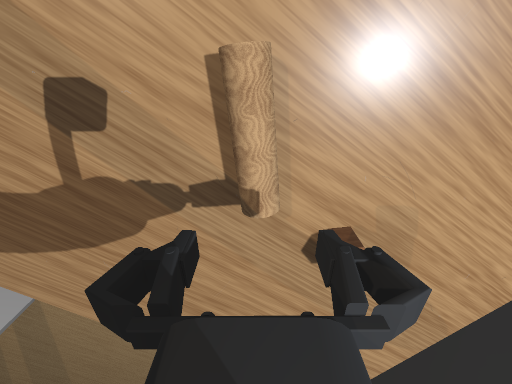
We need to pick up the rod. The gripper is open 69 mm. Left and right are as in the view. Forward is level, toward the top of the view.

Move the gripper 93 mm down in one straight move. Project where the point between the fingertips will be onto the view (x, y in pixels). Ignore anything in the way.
[257, 179]

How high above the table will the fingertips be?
28 mm

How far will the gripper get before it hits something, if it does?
All the way

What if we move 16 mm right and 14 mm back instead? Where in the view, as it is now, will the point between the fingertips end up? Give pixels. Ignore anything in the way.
[282, 261]

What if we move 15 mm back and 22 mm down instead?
[257, 239]

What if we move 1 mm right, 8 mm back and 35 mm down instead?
[258, 220]

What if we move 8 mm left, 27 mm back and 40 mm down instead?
[246, 236]
